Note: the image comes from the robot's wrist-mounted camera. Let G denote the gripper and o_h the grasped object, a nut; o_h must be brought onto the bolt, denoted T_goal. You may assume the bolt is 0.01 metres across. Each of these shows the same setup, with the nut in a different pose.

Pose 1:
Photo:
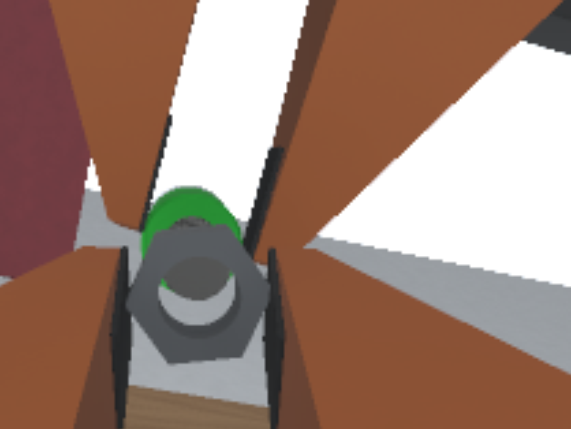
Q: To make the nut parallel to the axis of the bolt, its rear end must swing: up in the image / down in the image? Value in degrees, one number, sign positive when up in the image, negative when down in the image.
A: +0.4

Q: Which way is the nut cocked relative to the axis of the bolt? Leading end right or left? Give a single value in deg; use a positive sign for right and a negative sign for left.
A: -0.6

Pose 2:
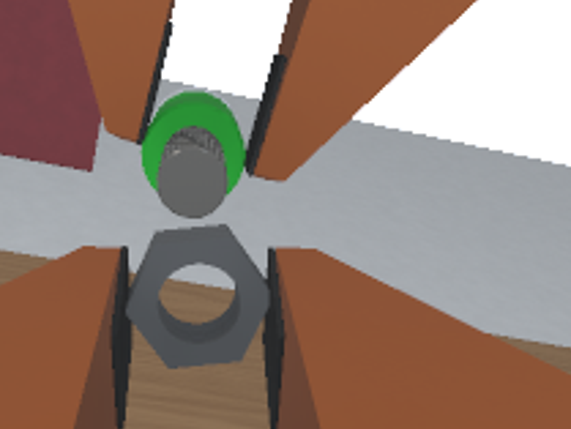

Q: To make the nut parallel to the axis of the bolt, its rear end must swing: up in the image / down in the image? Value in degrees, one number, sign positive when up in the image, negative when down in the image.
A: -0.5

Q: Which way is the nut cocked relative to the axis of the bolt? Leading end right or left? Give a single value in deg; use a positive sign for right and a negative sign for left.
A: -2.3

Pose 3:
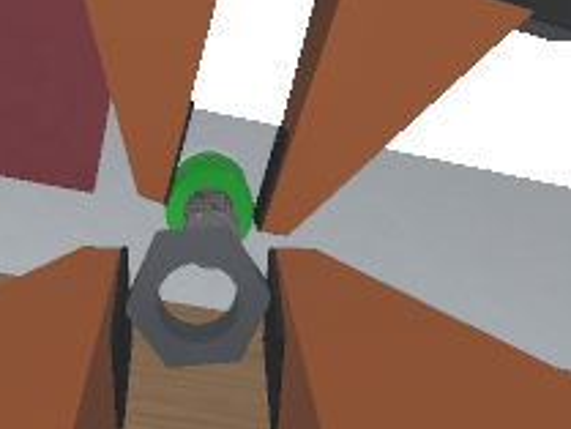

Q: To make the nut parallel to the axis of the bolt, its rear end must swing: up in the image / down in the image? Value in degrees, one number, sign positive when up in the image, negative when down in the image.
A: 0.0

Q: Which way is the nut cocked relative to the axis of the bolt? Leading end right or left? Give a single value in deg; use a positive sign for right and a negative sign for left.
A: -0.4

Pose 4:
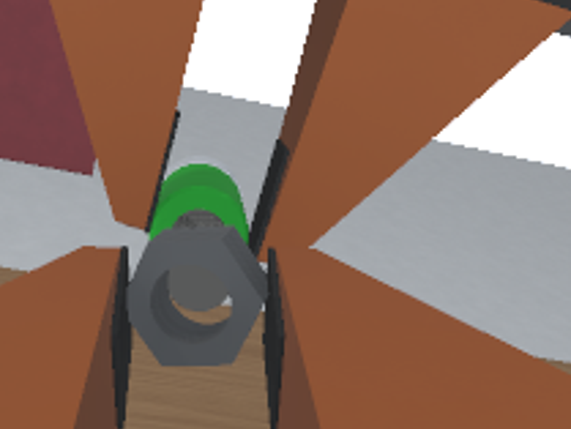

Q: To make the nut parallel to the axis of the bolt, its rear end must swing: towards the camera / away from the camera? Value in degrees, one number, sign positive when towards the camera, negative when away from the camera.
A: -0.2

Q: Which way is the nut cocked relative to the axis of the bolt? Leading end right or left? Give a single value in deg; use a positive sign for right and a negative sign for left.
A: +12.7

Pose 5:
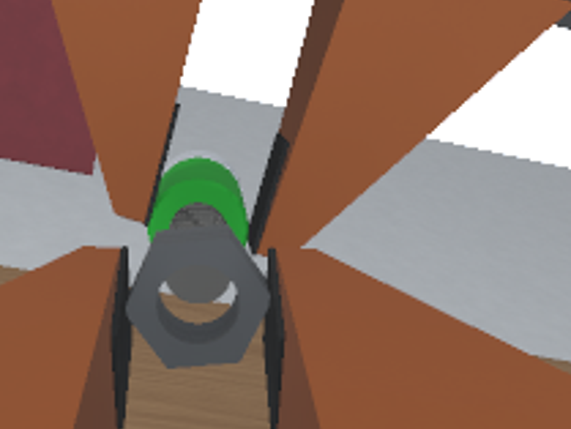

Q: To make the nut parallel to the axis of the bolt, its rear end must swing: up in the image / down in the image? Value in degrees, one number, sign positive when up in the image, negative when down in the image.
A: 0.0

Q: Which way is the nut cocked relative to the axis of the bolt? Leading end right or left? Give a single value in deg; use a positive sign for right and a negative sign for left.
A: 0.0

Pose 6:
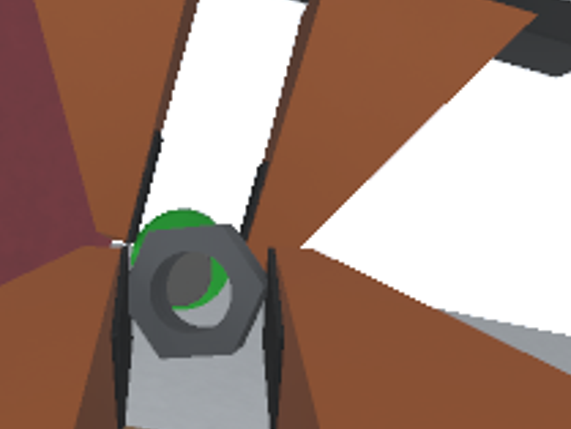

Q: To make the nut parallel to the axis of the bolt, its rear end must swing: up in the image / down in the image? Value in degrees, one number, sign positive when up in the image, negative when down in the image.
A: -1.5

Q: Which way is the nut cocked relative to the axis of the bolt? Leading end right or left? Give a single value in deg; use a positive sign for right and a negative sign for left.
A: +12.3

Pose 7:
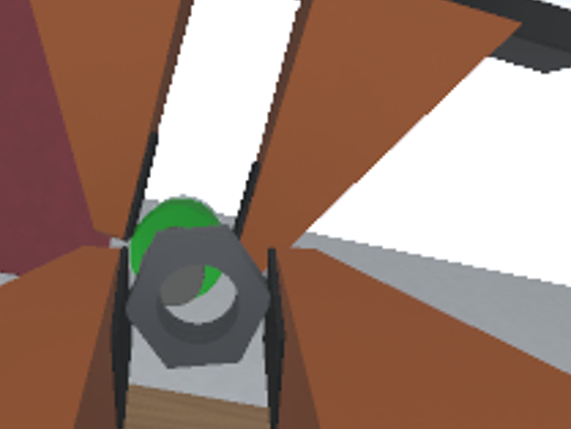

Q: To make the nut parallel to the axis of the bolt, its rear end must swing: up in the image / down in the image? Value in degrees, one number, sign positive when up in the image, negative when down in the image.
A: +7.6

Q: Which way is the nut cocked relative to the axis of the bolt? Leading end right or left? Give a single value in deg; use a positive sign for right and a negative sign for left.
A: -0.5

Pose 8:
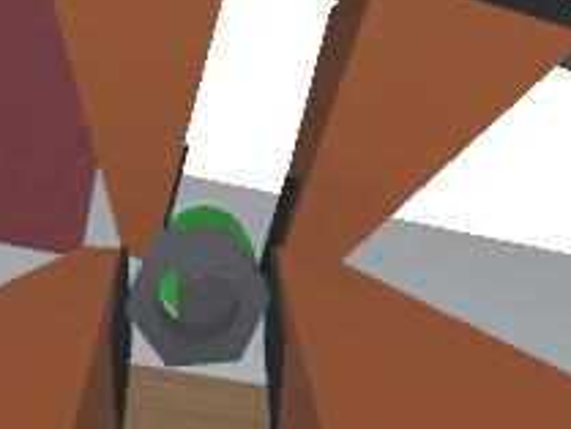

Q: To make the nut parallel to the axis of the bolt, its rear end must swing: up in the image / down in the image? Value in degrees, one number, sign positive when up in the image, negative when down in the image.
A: +3.2

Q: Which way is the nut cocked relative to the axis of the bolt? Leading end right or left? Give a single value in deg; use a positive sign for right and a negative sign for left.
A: +1.0
